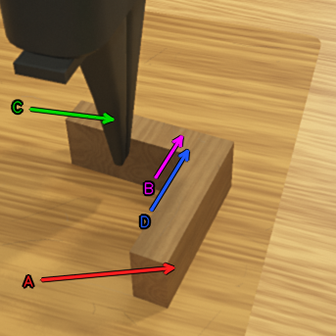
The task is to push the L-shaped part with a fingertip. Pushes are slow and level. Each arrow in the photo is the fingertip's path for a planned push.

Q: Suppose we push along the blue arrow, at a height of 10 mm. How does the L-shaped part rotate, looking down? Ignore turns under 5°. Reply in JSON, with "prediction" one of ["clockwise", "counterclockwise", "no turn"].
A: {"prediction": "no turn"}
